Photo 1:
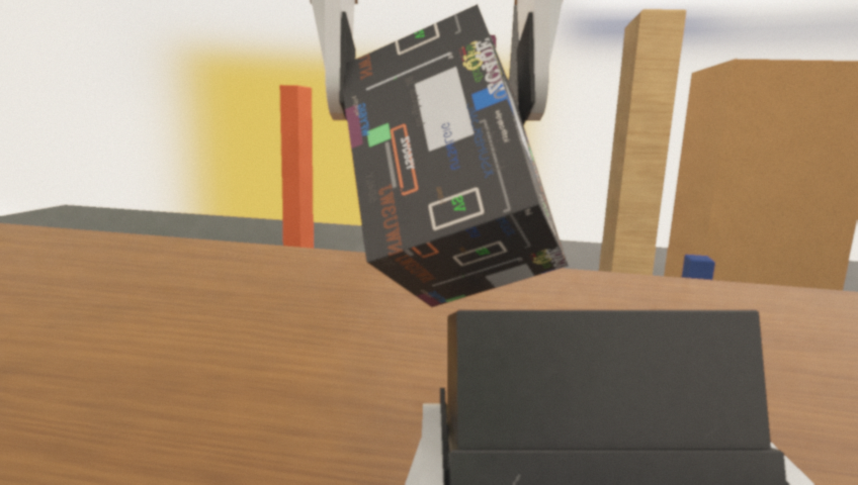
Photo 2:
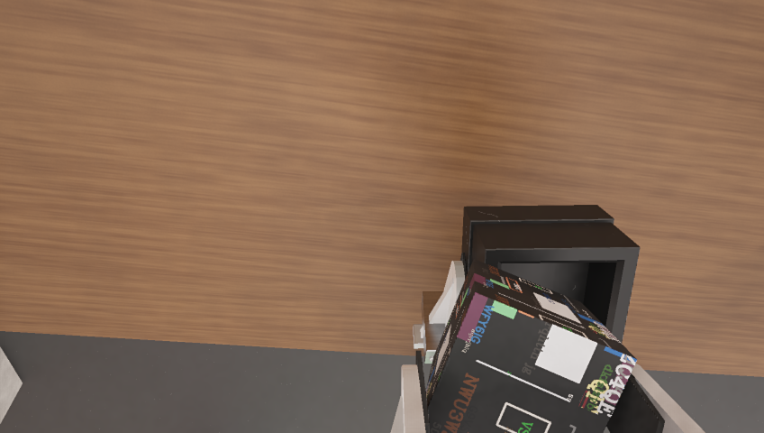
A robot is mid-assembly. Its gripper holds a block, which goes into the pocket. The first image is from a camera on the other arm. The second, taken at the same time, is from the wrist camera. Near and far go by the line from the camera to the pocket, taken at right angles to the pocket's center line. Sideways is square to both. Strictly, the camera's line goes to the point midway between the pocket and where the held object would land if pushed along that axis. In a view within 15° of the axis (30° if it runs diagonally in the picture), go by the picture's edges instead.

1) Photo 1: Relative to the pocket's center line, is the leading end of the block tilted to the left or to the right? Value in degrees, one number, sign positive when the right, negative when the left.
12.8
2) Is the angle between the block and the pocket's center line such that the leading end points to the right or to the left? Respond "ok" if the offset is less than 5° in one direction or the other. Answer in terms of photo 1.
right
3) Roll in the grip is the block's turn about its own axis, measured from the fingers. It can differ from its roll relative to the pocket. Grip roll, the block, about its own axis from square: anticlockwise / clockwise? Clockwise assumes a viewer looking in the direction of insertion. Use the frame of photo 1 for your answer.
clockwise
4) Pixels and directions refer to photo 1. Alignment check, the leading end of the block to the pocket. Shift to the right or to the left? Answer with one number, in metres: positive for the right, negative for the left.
0.0237
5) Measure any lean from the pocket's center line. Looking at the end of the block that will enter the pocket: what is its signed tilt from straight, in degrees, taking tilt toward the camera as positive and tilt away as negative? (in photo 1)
16.0°
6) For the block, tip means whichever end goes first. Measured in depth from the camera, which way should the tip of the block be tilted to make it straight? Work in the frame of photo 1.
Away from the camera
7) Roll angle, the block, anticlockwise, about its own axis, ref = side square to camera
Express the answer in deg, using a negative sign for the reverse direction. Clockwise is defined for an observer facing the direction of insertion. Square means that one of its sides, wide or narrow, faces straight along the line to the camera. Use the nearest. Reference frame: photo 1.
-12.2
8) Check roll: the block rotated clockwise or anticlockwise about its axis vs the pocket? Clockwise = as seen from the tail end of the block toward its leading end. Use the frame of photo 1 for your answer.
clockwise
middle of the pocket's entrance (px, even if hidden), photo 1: (569, 313)
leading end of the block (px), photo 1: (476, 264)
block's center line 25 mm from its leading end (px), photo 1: (458, 186)
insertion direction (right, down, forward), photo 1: [0.00, 0.99, -0.15]
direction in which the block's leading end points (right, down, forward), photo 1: [0.17, 0.88, -0.44]
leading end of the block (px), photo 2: (504, 330)
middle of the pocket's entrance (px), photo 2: (554, 315)
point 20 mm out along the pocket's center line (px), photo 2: (571, 344)
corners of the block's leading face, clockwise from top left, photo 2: (473, 258), (580, 301), (536, 402), (433, 356)
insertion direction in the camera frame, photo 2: [0.00, -0.36, 0.93]
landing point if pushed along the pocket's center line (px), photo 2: (497, 312)
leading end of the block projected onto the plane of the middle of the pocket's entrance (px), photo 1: (477, 313)
